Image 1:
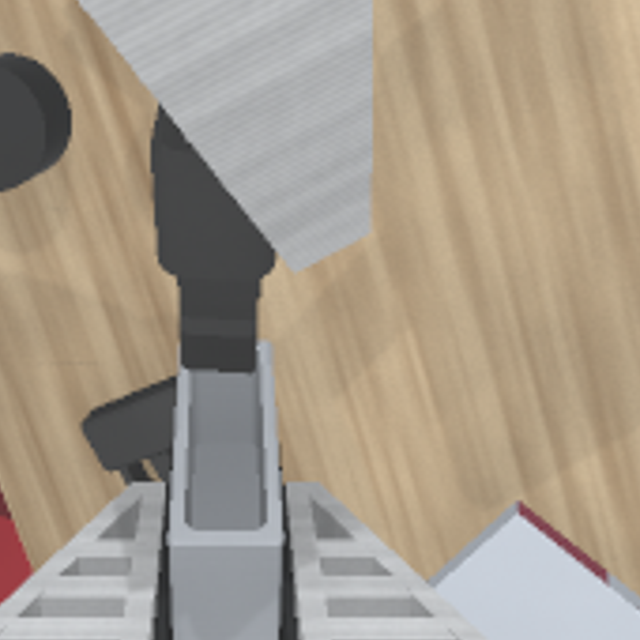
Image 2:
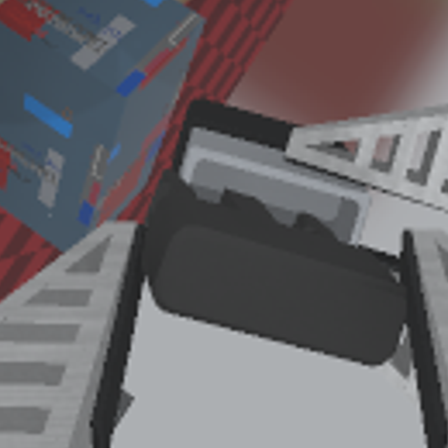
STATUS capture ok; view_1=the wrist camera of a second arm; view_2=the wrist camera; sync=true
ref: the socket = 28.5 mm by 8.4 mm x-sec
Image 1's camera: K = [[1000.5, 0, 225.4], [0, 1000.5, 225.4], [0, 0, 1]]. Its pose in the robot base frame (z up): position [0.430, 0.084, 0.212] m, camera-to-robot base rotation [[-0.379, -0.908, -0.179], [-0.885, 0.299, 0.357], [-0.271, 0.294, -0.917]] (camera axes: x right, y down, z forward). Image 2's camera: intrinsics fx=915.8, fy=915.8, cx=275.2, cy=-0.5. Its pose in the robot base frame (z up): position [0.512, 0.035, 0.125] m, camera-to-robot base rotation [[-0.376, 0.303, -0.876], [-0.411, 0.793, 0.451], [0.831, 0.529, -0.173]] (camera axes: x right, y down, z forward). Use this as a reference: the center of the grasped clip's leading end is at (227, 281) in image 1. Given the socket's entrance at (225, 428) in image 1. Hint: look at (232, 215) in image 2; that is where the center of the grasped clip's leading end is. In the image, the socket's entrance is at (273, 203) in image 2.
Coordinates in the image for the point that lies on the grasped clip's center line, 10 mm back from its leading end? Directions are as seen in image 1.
(227, 215)
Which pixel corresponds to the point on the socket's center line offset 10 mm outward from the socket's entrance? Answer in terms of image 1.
(225, 360)
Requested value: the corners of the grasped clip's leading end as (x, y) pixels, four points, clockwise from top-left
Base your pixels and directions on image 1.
(204, 201), (267, 205), (255, 374), (181, 369)
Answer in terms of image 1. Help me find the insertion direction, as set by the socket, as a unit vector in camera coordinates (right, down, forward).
[0.00, 0.84, 0.54]
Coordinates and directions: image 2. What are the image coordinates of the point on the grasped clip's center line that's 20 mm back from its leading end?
(266, 266)
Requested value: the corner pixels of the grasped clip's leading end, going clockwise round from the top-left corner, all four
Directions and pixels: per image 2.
(163, 168), (315, 215), (297, 261), (144, 216)
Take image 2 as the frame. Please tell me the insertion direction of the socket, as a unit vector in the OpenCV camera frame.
[-0.07, -0.04, 1.00]
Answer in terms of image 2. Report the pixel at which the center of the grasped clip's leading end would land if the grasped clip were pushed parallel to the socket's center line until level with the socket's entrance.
(230, 190)
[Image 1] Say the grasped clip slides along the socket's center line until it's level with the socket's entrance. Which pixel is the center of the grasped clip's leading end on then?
(227, 383)
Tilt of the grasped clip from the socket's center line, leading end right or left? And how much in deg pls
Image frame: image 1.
0°
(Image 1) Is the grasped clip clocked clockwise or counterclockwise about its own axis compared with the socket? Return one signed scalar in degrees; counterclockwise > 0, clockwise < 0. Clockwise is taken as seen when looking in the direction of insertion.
-5
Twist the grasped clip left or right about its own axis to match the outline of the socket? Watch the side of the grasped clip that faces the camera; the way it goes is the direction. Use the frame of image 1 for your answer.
right
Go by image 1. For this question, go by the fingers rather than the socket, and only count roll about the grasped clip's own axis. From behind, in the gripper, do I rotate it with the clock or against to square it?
against
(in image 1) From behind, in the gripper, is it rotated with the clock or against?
with
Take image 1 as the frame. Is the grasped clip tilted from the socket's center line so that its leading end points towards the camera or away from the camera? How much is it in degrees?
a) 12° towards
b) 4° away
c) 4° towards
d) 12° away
d
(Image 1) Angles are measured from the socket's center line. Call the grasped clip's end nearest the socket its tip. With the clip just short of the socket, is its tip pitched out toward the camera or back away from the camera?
Back away from the camera
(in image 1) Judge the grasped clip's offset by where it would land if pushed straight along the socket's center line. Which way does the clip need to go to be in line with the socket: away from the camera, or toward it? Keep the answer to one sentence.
It needs to go toward the camera.
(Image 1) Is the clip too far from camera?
Yes
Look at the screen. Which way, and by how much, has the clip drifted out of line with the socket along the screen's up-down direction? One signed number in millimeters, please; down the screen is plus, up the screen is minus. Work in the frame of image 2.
-2 mm
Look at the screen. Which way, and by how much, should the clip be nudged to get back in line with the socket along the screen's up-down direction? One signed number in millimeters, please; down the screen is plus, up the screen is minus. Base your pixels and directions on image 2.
+2 mm
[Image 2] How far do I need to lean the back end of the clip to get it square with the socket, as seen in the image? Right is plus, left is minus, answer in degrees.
-11°
